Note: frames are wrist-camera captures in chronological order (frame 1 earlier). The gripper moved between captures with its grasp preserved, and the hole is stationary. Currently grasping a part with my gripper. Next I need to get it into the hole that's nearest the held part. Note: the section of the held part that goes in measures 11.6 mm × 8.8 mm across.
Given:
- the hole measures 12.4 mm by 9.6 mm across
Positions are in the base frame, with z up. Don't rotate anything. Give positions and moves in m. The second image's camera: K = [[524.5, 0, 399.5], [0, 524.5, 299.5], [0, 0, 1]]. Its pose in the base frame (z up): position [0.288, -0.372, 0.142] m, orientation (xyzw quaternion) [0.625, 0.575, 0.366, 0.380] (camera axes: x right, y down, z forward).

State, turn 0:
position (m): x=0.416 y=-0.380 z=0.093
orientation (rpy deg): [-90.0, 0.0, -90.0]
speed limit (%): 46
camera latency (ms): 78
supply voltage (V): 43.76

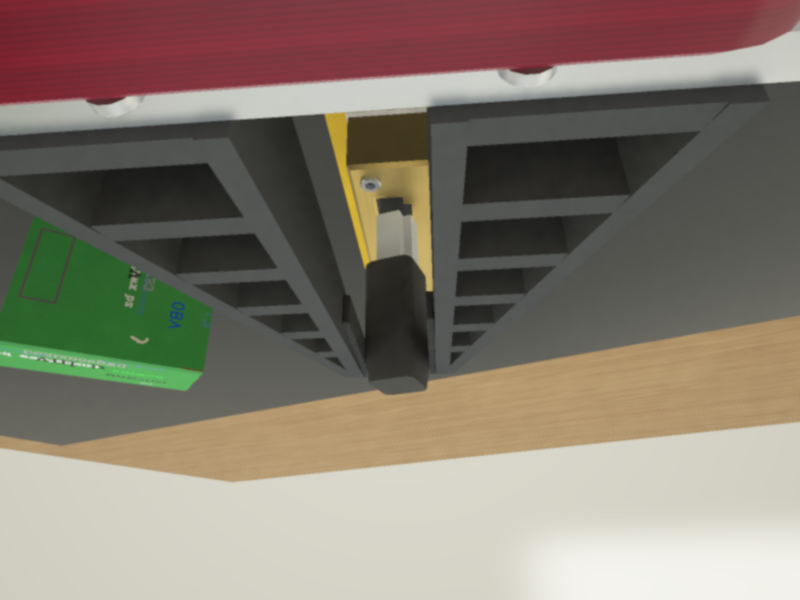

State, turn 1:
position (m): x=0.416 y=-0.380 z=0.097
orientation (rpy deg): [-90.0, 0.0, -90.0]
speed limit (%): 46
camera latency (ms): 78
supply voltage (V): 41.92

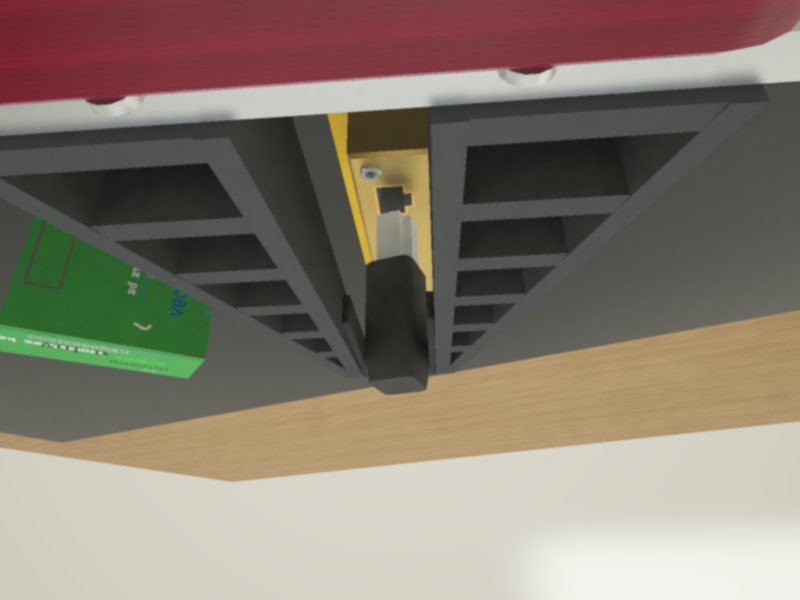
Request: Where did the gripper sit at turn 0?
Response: x=0.416 y=-0.380 z=0.093
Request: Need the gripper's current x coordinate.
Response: 0.416 m
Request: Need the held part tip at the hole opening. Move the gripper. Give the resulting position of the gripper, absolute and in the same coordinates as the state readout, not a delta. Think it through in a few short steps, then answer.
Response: Now at x=0.416 y=-0.380 z=0.097
Move by x=-0.002 y=-0.001 z=-0.007
x: 0.416 - 0.002 = 0.414
y: -0.380 - 0.001 = -0.381
z: 0.097 - 0.007 = 0.090
=> x=0.414 y=-0.381 z=0.090
